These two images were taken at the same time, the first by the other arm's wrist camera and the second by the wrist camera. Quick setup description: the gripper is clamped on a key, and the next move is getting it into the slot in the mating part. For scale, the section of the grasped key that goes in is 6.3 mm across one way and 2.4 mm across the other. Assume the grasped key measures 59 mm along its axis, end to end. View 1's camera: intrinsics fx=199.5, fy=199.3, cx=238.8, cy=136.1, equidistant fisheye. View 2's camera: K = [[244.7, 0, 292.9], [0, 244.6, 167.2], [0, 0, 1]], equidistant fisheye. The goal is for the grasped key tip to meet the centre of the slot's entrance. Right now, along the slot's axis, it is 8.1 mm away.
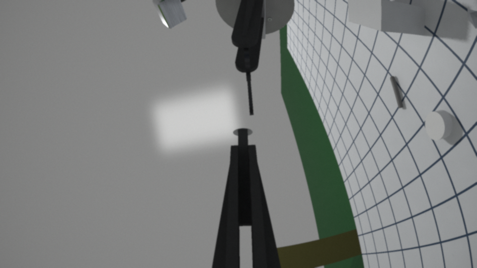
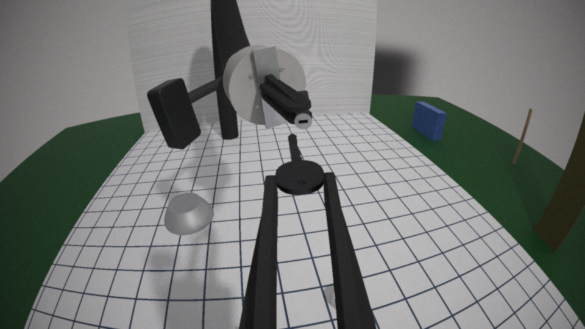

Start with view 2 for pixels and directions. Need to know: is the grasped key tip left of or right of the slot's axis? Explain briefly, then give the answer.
Tip at (292, 135), slot at (303, 121)
Gap along the axis ≈ 8.1 mm
Pushed straight in, it lands at (292, 130)
Its miss has a component of 11.3 px left
Scale that way ≈ 1.44 px/mm
Offset = 11.3 / 1.44 = 7.8 mm
Final answer: left
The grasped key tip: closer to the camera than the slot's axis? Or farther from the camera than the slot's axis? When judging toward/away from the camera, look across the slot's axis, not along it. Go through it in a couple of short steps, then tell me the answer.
View 2: tip at (292, 135), slot at (303, 121)
View 1: tip at (251, 114), slot at (242, 132)
Let g be the gap along the axis, d the offset away from view 2's camera, and s the offset to the right in view 2
s ≈ -7.9 mm
In view 2 it looks 8.7 mm out along the axis: 0.43 g + 0.9 d + 0.05 s = 8.7
In view 1 it looks 10.8 mm out along the axis: 0.91 g + 0.03 d - 0.41 s = 10.8
Solving: g = 8.1 mm, d = 6.2 mm
Final answer: farther
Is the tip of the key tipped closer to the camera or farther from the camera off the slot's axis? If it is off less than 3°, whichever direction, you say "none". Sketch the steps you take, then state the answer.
If it were straight, the key would be seen about 28° from end-on
It's seen about 28° from end-on
Its rear end leans 28 - 28 = 0°
Final answer: none
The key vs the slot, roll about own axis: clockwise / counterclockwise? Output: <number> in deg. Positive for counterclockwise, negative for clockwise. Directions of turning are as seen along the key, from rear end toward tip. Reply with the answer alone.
-3
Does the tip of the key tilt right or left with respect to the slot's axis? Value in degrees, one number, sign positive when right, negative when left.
-5
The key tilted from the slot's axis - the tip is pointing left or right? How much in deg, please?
left, 5°
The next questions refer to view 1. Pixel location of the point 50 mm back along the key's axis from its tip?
(247, 60)
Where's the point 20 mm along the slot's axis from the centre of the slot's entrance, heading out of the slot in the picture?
(241, 105)
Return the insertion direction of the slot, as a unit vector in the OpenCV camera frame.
[0.02, 0.92, -0.40]
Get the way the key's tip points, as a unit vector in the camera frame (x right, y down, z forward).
[0.03, 0.88, -0.48]
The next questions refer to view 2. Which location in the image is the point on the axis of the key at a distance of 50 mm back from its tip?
(300, 180)
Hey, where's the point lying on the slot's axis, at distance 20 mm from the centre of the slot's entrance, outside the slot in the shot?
(304, 135)
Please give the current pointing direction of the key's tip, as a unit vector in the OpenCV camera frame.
[-0.09, -0.57, 0.82]
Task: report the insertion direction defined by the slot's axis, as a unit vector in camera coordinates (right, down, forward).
[0.00, -0.59, 0.81]
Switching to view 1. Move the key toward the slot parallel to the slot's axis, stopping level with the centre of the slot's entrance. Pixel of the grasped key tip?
(252, 126)
